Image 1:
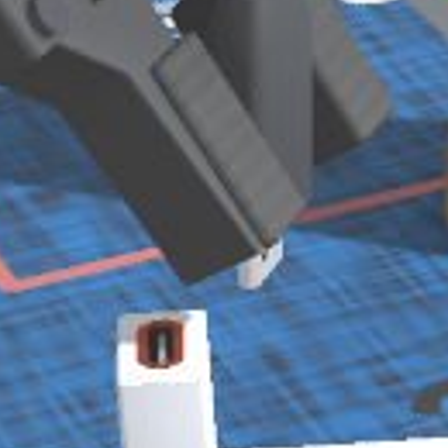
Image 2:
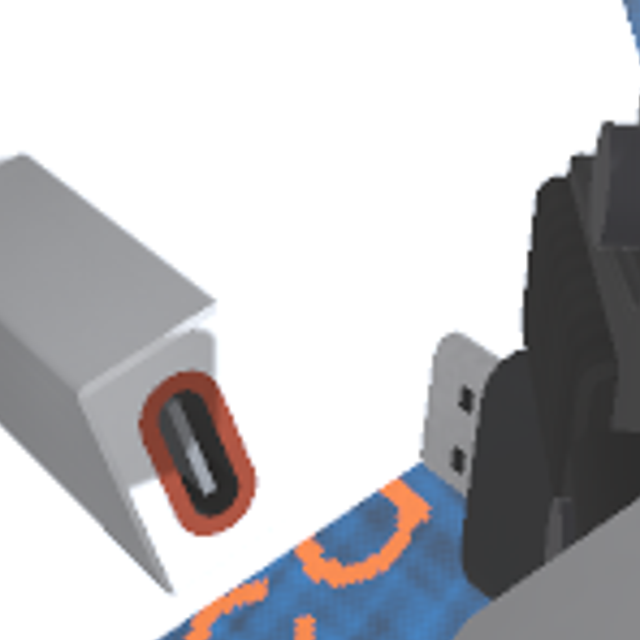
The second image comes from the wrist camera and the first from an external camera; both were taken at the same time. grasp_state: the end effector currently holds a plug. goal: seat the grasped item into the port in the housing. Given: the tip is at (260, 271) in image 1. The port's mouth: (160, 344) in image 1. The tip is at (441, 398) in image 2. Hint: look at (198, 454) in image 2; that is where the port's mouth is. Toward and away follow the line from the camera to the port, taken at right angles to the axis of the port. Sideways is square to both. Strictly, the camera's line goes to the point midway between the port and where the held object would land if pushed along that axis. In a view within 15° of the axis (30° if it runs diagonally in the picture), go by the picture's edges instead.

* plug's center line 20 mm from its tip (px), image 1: (259, 115)
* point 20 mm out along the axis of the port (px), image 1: (146, 184)
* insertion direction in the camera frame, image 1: [0.02, 0.88, 0.48]
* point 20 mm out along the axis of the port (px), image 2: (393, 628)
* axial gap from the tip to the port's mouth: 8 mm
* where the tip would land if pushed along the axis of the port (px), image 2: (361, 339)
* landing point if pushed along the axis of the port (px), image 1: (265, 335)
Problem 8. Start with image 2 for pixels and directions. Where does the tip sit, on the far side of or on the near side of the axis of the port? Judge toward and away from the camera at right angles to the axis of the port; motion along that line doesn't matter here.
far side
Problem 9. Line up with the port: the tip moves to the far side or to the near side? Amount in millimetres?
4 mm to the near side
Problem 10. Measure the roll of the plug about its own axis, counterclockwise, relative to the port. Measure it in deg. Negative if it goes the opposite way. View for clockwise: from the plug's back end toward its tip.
-25
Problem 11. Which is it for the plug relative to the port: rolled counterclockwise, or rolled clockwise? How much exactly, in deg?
25° clockwise
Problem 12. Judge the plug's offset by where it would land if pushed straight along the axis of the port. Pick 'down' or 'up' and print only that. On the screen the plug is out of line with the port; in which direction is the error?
up
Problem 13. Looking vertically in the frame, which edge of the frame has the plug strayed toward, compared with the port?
The top edge
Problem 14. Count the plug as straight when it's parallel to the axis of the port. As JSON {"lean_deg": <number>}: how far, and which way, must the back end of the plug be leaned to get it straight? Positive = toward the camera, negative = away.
{"lean_deg": 6}
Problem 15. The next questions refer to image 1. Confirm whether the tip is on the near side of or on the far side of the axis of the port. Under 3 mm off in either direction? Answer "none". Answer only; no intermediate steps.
none
